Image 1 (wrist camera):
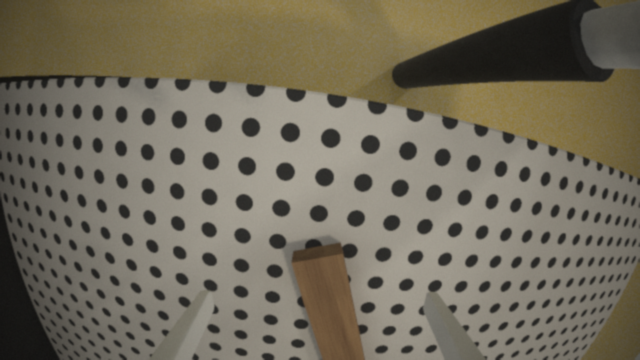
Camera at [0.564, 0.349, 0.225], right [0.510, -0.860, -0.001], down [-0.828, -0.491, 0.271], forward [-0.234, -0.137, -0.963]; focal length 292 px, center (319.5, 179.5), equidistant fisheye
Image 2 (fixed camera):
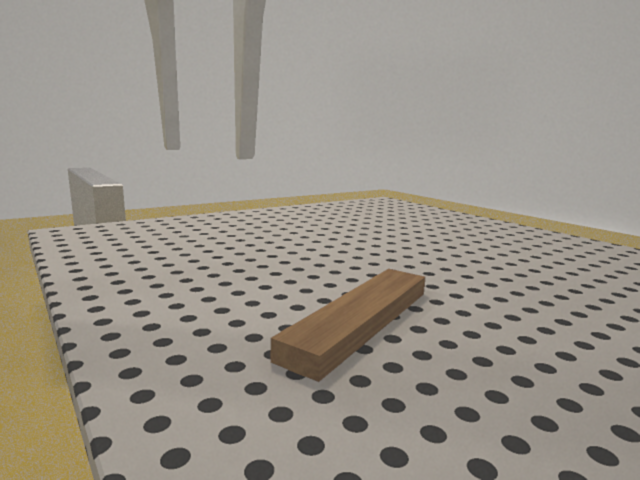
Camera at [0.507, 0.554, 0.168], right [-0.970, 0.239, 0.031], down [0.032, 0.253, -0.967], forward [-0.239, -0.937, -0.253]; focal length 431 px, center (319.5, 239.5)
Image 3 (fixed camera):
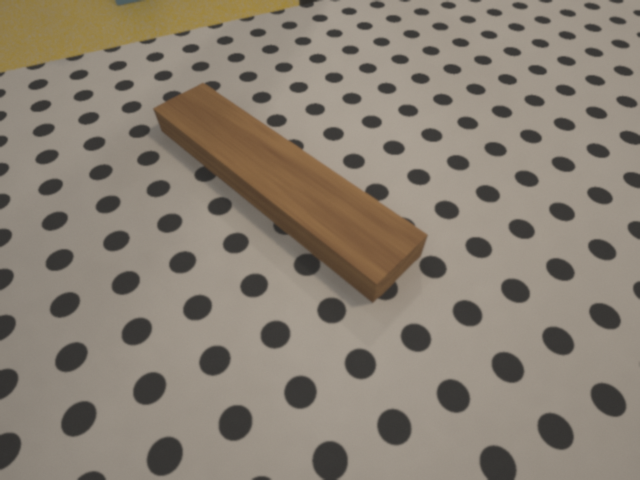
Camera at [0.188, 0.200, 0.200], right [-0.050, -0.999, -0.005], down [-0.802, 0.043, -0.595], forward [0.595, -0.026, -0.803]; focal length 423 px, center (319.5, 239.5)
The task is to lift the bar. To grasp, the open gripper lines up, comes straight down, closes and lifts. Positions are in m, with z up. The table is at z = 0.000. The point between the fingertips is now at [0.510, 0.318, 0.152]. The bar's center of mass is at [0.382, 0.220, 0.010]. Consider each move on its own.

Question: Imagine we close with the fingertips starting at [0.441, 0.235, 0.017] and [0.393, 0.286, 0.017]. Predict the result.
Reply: It's held firmly, and lifts cleanly.

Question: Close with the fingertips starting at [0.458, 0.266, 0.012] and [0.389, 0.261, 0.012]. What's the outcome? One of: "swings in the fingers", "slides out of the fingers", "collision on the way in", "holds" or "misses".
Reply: collision on the way in

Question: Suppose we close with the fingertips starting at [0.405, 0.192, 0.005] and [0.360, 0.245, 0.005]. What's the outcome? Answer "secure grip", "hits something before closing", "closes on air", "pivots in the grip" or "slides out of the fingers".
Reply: secure grip

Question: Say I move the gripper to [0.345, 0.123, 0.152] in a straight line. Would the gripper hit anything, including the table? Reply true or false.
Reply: false

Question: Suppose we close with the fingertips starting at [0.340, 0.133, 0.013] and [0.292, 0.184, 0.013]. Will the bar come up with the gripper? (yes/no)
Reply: no

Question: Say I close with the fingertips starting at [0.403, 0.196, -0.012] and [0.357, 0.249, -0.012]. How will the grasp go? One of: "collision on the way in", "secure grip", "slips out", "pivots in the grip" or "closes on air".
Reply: collision on the way in

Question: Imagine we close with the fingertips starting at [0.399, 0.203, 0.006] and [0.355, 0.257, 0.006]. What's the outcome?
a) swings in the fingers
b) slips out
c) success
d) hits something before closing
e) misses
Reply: c

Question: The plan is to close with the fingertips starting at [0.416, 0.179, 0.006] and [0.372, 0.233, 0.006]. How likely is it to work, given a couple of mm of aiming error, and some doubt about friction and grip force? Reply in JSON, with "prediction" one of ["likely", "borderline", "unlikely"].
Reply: {"prediction": "unlikely"}

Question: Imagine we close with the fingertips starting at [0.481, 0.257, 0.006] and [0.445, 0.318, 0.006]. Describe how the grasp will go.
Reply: It slips out as the fingers close.

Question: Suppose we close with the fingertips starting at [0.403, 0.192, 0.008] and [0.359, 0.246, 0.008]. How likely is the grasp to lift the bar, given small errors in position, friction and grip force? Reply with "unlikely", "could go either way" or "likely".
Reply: likely
